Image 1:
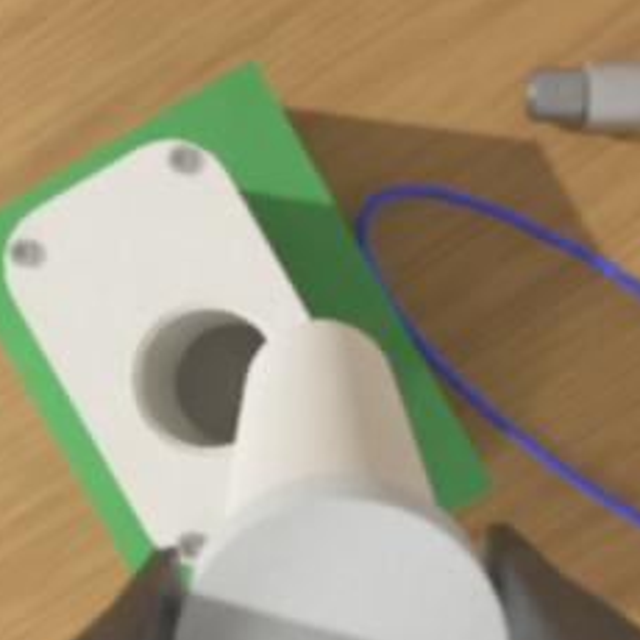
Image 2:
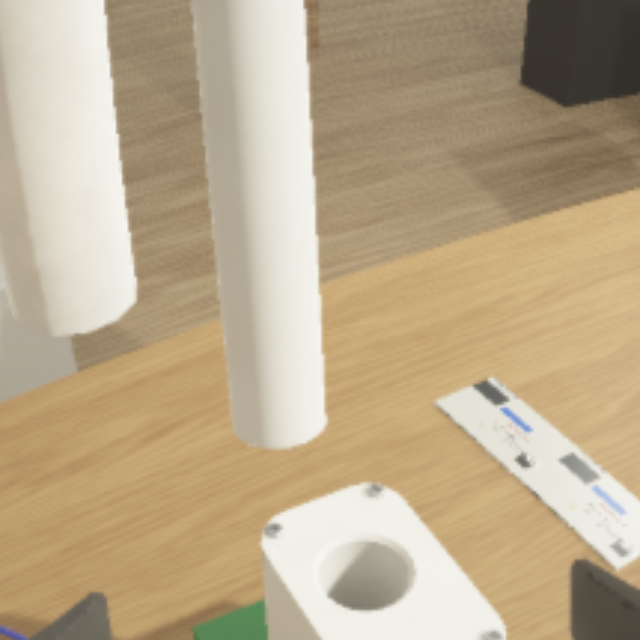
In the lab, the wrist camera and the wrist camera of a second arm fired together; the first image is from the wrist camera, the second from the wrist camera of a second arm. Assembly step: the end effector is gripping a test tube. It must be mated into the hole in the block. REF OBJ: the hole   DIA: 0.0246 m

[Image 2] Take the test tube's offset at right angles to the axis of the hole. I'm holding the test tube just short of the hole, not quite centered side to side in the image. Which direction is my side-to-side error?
Leftward.

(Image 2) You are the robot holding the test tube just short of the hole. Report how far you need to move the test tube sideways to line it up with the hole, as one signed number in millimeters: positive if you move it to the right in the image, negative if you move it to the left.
+21 mm

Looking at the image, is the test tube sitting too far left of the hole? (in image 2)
Yes

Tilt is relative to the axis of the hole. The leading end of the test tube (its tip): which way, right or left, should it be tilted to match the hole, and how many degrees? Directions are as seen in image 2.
Left, 2°

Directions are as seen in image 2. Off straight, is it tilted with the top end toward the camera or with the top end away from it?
Top away

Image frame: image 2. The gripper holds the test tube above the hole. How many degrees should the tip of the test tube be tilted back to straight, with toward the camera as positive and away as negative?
-11°

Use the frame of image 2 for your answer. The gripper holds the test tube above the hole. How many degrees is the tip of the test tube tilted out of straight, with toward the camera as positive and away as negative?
+11°

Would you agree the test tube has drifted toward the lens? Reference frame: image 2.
No

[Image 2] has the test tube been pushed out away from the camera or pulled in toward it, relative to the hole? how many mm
pushed out away from the camera, 4 mm

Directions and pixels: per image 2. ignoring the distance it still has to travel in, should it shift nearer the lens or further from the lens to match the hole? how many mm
nearer the lens, 4 mm
